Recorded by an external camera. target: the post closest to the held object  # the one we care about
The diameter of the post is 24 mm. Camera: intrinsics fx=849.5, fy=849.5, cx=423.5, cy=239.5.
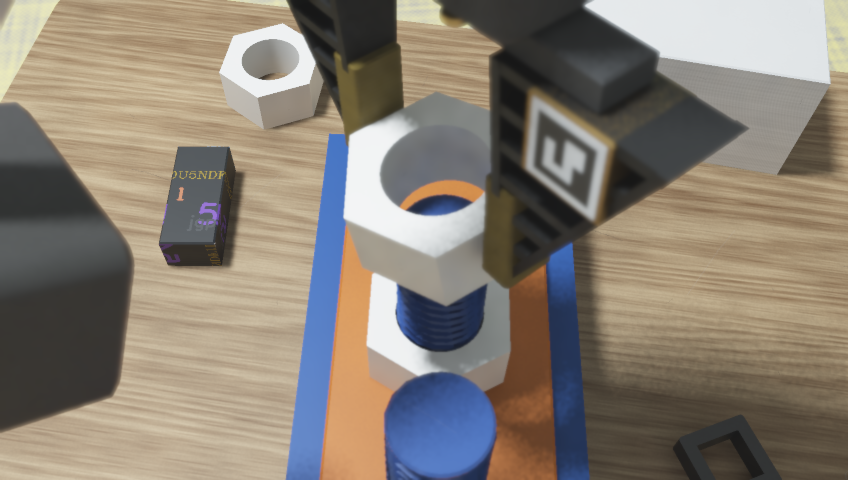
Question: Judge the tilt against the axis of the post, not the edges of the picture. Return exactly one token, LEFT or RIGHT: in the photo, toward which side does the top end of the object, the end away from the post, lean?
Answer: LEFT
